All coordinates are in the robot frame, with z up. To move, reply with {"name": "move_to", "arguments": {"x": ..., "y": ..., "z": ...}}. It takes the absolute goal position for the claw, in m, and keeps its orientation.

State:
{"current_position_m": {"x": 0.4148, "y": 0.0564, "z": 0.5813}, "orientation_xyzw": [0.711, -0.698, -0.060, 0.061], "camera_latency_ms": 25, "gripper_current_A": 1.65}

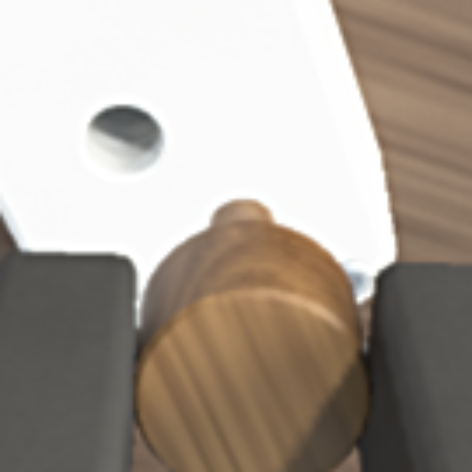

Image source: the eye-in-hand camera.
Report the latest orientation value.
[0.711, -0.698, -0.060, 0.061]

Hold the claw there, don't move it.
{"name": "move_to", "arguments": {"x": 0.4148, "y": 0.0564, "z": 0.5813}}
